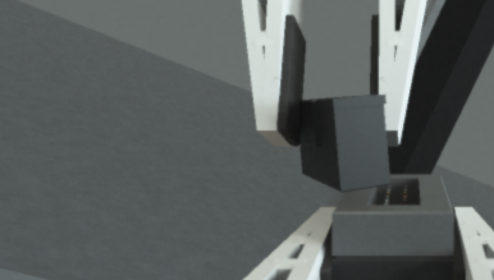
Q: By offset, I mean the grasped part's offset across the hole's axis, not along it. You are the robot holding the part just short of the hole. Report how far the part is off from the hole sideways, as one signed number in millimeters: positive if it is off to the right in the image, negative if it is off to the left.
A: -12.7 mm
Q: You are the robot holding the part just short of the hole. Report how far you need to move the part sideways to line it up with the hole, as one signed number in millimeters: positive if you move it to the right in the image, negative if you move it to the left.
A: +12.7 mm
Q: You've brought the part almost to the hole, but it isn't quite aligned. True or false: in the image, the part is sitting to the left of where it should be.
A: True
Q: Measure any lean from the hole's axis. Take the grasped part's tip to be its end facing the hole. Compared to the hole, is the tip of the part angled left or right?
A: Right.
